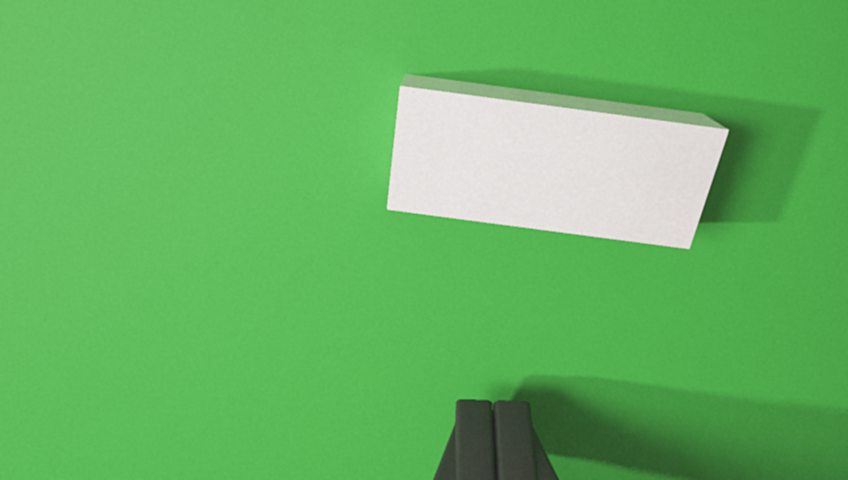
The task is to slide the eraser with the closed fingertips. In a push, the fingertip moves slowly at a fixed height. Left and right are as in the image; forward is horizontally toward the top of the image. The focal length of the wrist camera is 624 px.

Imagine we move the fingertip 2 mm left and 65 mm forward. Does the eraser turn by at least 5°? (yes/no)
yes

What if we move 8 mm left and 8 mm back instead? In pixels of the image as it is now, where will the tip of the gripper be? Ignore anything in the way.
(448, 457)
